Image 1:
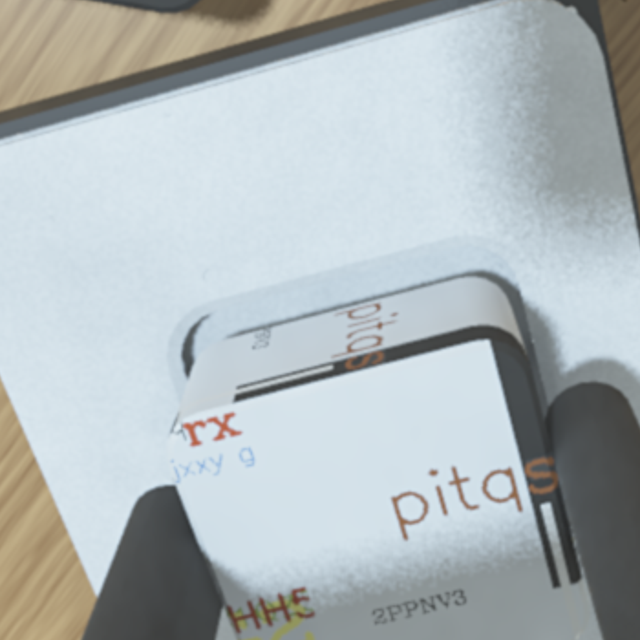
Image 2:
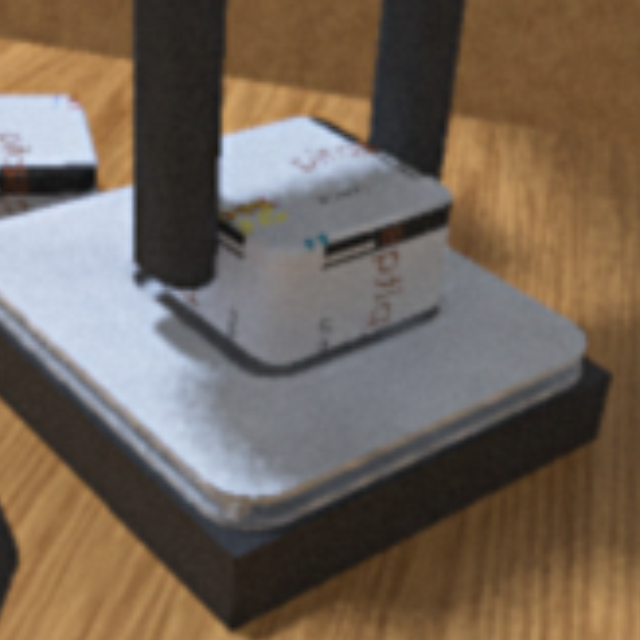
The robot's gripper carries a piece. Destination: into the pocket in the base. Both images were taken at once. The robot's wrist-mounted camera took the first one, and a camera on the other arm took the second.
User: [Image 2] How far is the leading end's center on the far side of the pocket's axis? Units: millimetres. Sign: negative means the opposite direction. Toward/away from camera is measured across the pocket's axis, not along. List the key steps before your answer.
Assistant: Image 2: leading end at x=290, y=285, pocket at x=285, y=287
Image 1: leading end at x=382, y=449, pocket at x=381, y=435
Let g be the gap along the axis, d the offset away from image 2's camera, and s the offset to the right in image 2
s ≈ 1.0 mm
In image 2 it looks 0.4 mm out along the axis: 0.86 g + 0.51 d = 0.4
In image 1 it looks 2.2 mm out along the axis: 0.45 g - 0.79 d + 0.42 s = 2.2
Solving: g = 1.3 mm, d = -1.5 mm
Answer: -1.5

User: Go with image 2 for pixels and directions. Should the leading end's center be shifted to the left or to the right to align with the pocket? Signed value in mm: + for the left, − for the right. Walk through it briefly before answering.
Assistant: Leading end at x=290, y=285, pocket at x=285, y=287
Gap along the axis ≈ 1.3 mm
Pushed straight in, it lands at x=290, y=291
Its miss has a component of 4.5 px to the right
Scale that way ≈ 4.62 px/mm
Offset = 4.5 / 4.62 = 1.0 mm
Answer: 1.0
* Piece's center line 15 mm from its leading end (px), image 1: x=384, y=498
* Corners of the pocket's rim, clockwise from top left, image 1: x=165, y=326, x=507, y=235, x=580, y=535, x=270, y=610
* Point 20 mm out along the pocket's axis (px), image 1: x=383, y=500
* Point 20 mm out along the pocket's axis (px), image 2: x=293, y=204
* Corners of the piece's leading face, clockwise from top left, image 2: x=139, y=267, x=305, y=216, x=442, y=304, x=272, y=370
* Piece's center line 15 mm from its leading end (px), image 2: x=295, y=223
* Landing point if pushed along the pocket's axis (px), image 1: x=382, y=445
